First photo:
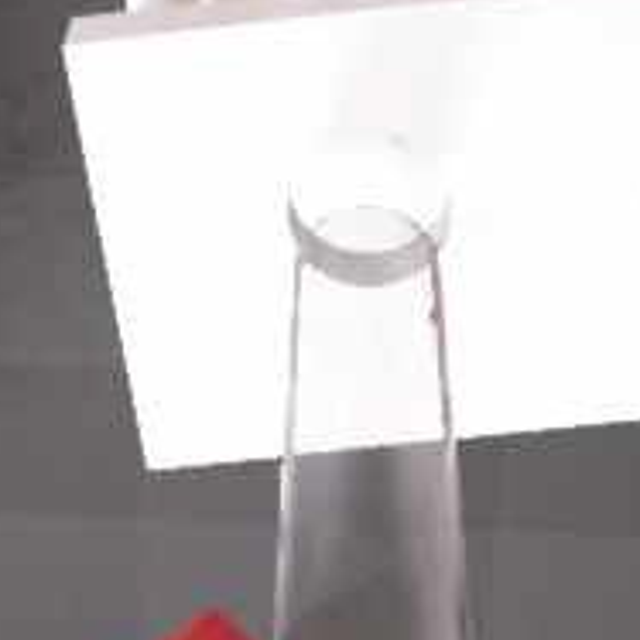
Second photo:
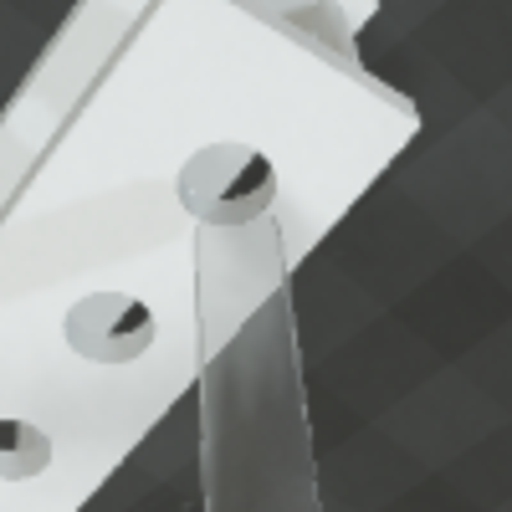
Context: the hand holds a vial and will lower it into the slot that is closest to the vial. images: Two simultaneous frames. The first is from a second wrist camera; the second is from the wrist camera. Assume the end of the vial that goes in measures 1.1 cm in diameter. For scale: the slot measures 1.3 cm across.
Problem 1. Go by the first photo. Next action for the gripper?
It's lined up and straight, so push it straight in.

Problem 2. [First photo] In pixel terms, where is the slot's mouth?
(369, 210)

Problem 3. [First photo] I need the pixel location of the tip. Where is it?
(366, 270)

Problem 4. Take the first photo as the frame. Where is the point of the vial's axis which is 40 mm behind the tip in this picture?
(371, 575)

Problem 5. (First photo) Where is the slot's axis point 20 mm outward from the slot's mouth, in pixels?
(372, 331)

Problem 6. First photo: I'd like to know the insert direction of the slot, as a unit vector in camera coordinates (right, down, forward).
[0.00, -0.60, 0.80]

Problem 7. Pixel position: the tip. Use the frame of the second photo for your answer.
(236, 235)

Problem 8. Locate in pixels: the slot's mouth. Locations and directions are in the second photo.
(226, 184)

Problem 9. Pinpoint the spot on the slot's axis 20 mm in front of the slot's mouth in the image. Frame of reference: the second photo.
(234, 276)

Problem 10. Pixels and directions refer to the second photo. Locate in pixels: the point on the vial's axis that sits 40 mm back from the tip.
(258, 468)

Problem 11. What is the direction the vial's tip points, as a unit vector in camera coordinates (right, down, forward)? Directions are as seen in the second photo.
[0.00, -0.64, 0.77]

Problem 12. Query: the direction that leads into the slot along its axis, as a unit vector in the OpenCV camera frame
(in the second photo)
[0.00, -0.64, 0.77]

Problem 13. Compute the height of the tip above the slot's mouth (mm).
11.6 mm

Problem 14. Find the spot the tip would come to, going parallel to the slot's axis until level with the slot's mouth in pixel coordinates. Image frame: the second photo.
(232, 185)

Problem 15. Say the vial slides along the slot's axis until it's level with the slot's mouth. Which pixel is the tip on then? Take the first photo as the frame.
(364, 204)
